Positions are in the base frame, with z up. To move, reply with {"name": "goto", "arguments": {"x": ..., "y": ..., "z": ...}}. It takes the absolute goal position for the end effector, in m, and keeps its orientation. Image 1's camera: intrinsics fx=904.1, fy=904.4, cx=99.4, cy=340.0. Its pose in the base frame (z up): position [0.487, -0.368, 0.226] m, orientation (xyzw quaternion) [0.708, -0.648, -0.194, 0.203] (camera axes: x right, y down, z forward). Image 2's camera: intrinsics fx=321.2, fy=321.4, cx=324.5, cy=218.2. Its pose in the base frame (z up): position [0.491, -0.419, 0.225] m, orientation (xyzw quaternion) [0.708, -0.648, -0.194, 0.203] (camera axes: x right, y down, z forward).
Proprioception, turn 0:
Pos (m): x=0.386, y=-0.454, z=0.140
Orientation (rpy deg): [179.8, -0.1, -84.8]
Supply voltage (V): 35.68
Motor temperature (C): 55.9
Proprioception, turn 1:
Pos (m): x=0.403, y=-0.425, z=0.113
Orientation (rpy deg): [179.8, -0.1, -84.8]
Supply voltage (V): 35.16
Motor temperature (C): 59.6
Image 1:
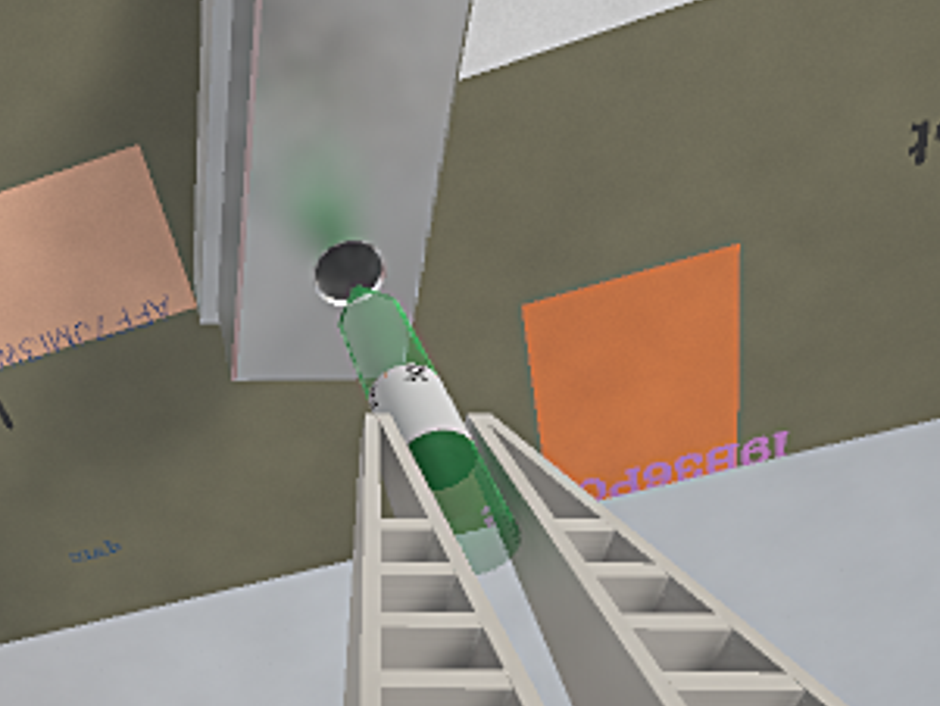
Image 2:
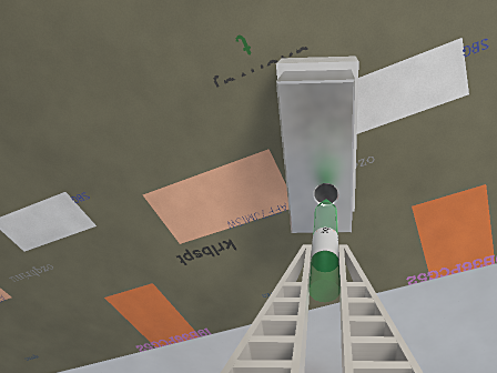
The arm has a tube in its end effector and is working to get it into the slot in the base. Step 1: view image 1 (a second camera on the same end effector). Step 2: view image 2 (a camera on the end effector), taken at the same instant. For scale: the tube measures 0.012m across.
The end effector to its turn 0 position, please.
{"name": "goto", "arguments": {"x": 0.386, "y": -0.454, "z": 0.140}}
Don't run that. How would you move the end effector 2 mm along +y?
{"name": "goto", "arguments": {"x": 0.403, "y": -0.423, "z": 0.113}}
